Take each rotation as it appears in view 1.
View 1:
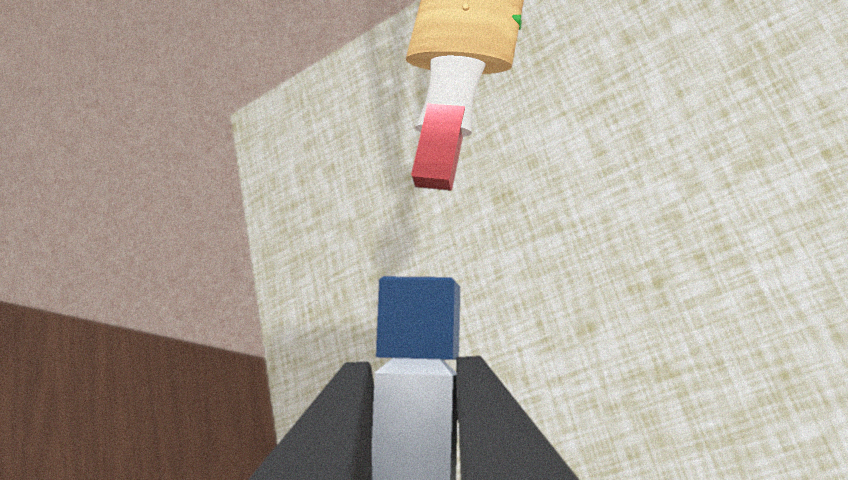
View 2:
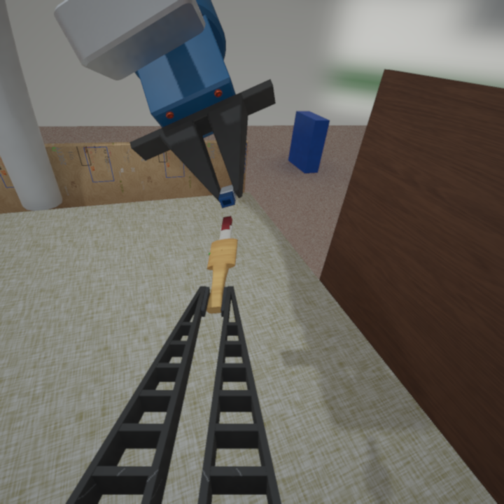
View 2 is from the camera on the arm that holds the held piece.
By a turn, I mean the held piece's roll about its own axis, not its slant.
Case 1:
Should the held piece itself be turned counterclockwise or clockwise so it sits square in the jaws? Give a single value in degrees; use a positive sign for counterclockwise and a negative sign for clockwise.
15
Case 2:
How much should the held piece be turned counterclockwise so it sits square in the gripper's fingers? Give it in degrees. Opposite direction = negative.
15
